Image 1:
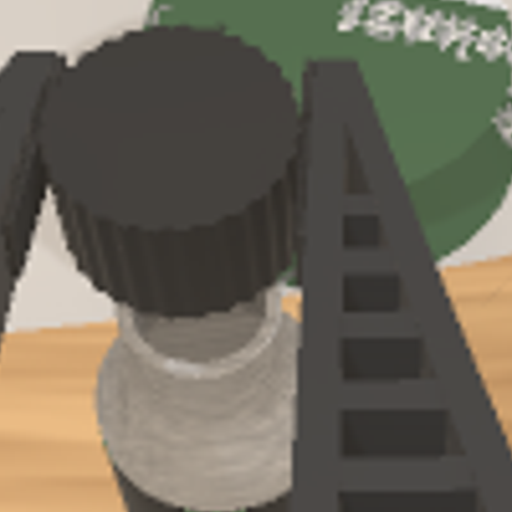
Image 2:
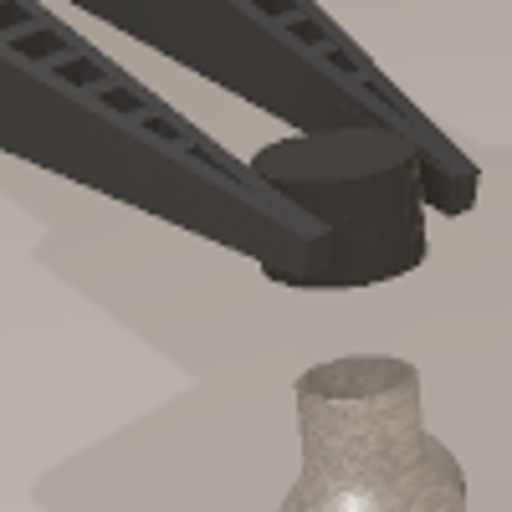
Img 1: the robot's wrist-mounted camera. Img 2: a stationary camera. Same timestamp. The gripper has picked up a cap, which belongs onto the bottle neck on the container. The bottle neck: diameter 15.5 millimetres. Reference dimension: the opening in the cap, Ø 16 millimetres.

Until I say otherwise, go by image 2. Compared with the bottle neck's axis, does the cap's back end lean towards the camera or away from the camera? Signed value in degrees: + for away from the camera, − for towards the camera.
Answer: 0

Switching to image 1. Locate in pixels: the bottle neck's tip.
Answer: [198, 304]

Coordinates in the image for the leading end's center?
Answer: [184, 216]

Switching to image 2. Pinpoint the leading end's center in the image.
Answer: [343, 260]

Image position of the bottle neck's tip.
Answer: [356, 377]

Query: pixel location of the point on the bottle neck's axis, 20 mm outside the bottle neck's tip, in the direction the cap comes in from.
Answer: [340, 226]

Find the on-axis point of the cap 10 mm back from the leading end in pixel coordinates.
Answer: [336, 183]

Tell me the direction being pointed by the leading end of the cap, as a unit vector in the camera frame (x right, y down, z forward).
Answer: [0.10, 0.91, 0.40]

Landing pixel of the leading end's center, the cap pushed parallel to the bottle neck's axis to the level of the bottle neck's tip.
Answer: [356, 377]

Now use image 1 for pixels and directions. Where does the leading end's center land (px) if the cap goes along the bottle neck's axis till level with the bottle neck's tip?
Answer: [198, 304]
